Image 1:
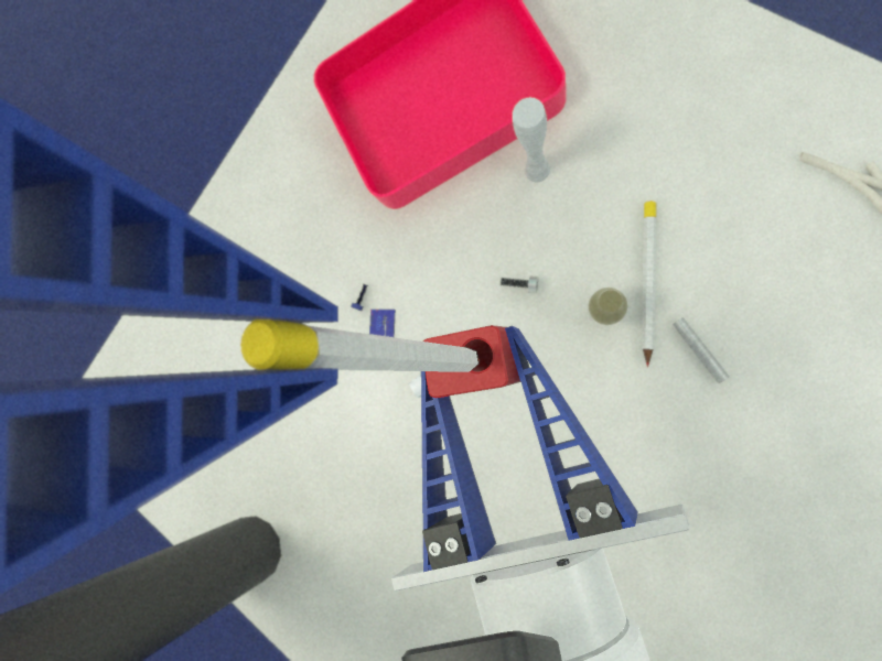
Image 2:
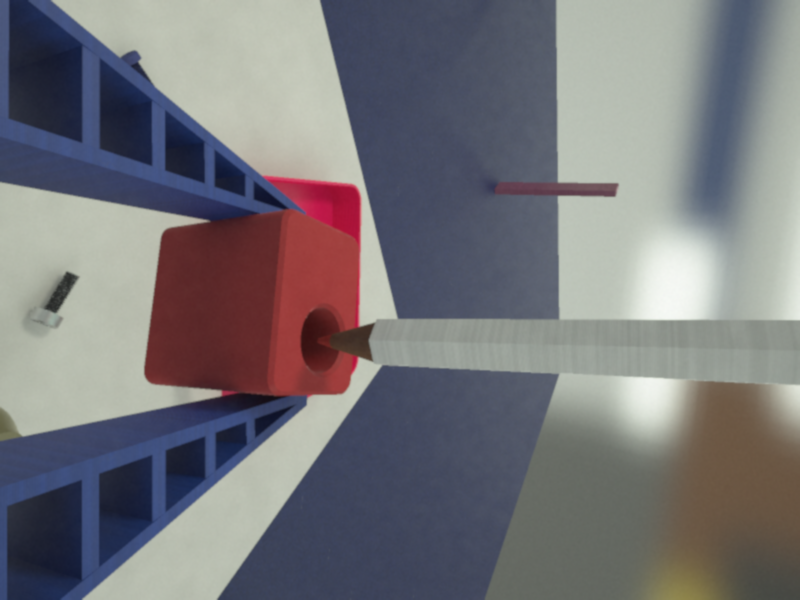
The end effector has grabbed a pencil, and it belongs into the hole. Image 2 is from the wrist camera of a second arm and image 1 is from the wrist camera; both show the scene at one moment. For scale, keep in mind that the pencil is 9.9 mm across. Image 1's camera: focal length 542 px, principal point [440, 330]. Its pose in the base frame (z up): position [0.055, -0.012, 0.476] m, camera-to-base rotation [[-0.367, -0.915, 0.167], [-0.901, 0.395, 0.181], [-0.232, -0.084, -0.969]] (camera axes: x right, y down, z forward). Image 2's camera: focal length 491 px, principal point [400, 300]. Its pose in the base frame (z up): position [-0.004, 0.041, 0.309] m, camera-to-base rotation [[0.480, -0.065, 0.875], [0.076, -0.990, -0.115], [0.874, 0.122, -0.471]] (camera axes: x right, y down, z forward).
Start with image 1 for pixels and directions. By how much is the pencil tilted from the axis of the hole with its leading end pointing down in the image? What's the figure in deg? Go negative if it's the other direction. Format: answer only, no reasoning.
3
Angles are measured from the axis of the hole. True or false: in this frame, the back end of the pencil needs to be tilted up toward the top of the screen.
False
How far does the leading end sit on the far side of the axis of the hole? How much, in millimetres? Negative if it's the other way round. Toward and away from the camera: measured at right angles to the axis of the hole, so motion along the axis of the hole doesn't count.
-0.5
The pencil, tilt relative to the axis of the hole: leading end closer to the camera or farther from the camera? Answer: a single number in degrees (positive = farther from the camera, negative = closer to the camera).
0
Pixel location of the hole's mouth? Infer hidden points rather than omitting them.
[476, 355]
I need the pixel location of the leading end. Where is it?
[478, 360]
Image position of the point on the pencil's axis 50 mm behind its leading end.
[433, 357]
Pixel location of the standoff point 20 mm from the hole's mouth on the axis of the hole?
[461, 356]
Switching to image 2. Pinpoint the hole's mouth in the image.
[324, 340]
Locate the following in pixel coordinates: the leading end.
[318, 340]
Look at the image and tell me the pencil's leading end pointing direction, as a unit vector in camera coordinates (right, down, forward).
[-0.90, 0.01, 0.44]
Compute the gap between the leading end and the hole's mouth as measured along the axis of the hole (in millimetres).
0.2 mm
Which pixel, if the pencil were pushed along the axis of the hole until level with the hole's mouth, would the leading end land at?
[318, 340]
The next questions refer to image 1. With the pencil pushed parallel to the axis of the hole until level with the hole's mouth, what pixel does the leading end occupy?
[478, 360]
